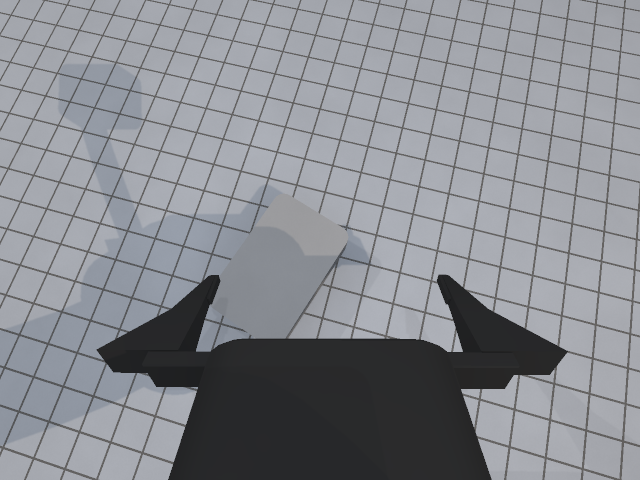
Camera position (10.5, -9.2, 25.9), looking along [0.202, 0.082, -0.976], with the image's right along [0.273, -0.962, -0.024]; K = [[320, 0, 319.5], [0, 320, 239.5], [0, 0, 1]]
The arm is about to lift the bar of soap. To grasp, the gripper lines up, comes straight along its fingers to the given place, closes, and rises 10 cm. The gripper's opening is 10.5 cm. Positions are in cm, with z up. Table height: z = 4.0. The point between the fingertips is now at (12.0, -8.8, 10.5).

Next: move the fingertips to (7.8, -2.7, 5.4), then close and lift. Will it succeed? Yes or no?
No
